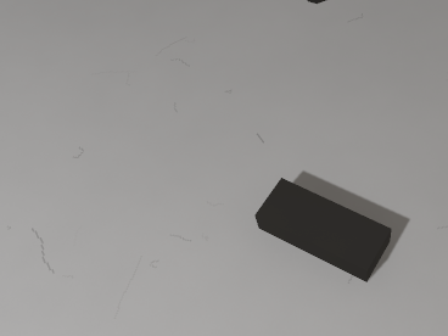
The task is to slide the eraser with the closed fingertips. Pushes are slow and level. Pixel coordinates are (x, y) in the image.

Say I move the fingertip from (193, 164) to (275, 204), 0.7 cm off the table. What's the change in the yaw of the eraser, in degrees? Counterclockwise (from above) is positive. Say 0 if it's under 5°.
0

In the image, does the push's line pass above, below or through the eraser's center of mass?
Through it
